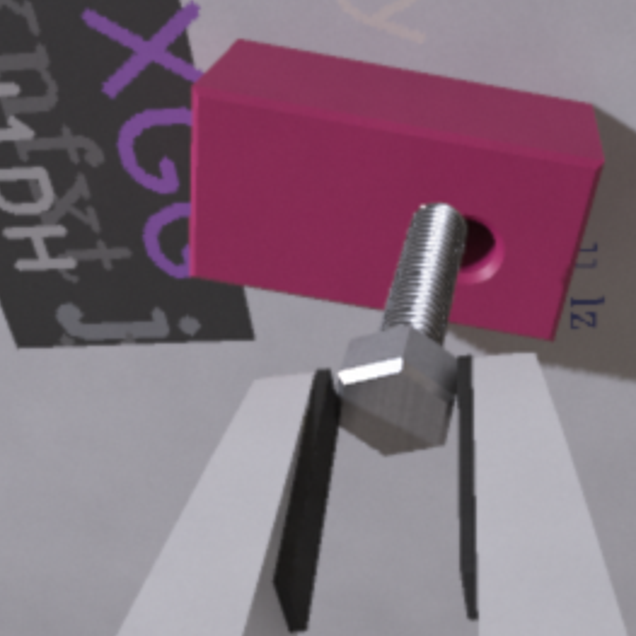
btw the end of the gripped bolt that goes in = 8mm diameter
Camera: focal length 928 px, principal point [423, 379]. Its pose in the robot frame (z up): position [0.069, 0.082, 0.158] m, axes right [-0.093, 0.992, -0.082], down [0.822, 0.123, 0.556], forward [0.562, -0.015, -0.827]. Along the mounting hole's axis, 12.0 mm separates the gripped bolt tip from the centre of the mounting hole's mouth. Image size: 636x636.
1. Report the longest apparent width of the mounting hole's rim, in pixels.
60
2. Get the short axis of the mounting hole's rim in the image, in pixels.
54
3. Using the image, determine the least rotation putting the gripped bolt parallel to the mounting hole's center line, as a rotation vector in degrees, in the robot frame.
[-3, -6, 0]
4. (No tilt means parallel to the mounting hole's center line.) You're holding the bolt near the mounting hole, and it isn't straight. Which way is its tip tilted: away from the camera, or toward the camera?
toward
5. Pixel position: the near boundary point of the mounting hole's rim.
[469, 222]
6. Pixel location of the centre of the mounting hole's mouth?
[465, 250]
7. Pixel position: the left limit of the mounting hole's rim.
[436, 246]
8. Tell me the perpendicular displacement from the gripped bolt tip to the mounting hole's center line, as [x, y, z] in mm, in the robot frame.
[8.8, 4.3, 0.0]
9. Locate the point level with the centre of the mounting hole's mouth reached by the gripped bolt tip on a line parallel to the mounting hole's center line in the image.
[444, 193]
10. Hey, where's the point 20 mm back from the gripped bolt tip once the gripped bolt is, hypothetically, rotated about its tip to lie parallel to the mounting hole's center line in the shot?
[427, 296]
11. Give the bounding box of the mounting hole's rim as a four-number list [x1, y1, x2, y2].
[436, 222, 495, 276]
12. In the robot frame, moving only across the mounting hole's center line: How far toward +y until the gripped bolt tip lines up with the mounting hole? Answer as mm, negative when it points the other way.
4
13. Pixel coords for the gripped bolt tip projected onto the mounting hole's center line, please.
[462, 286]
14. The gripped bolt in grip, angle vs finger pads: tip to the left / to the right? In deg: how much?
7° right
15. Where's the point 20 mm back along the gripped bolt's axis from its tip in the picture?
[417, 310]
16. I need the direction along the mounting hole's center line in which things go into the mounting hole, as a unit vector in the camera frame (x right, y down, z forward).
[0.08, -0.56, 0.83]
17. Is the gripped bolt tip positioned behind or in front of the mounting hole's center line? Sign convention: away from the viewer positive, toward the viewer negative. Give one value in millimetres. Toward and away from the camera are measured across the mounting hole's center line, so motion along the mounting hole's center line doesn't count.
-9
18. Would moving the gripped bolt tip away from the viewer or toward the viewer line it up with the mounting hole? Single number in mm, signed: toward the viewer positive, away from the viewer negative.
-9
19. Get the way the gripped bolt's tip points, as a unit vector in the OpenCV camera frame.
[0.14, -0.63, 0.76]
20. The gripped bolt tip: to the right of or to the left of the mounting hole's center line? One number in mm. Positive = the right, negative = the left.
-4
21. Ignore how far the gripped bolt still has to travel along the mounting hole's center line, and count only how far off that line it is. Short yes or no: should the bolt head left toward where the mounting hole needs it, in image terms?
No
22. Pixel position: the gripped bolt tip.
[438, 226]
